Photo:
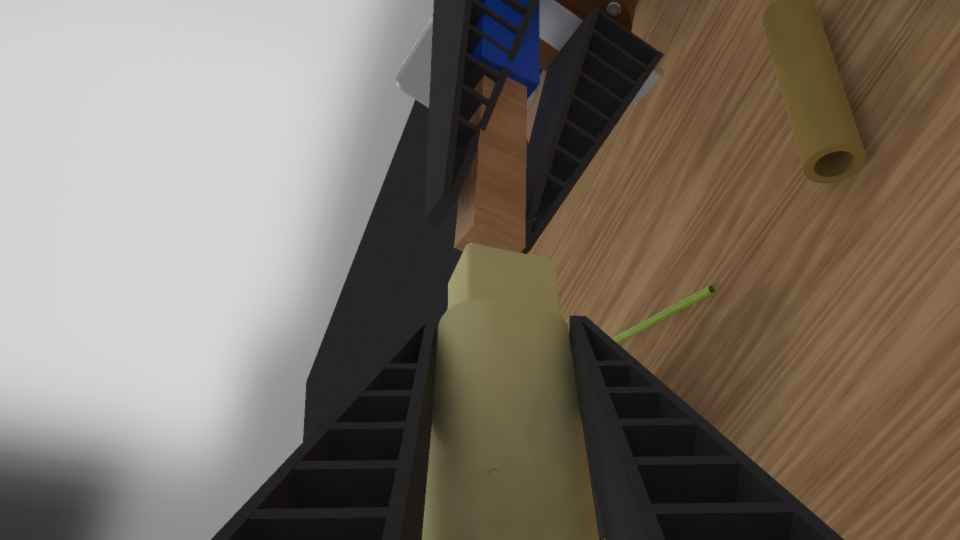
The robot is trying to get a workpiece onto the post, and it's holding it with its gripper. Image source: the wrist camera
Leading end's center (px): [501, 272]
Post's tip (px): [489, 247]
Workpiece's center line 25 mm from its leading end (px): [504, 361]
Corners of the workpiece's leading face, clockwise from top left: [467, 241], [557, 259], [532, 300], [446, 284]
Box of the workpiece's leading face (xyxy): [446, 241, 557, 300]
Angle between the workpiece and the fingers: 32.0 deg
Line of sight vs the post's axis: 47.5 deg
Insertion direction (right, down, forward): [0.05, -0.75, 0.66]
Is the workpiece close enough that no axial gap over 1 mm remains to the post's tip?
No
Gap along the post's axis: 12.3 mm
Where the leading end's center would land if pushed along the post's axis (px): [502, 235]
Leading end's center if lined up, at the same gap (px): [487, 284]
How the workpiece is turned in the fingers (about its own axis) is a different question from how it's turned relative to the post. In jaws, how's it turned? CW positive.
+18.5°
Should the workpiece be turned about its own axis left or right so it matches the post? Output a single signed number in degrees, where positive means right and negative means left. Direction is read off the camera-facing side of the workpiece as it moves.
+12.2
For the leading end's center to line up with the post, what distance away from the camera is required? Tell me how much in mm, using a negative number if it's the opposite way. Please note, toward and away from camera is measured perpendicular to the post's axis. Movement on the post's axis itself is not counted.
+4.8
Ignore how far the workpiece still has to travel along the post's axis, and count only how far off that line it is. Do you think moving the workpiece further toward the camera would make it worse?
Yes
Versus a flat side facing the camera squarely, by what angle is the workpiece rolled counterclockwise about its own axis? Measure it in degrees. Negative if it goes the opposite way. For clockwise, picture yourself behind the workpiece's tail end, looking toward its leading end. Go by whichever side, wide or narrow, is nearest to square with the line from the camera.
-20.2
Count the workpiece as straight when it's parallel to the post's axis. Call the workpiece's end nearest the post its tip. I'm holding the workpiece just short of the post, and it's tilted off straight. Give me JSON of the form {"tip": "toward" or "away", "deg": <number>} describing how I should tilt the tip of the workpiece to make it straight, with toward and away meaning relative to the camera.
{"tip": "away", "deg": 2.2}
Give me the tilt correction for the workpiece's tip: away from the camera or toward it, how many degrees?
Away from the camera, 2.2°
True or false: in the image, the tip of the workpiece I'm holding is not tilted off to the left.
False
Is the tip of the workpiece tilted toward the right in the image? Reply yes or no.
no
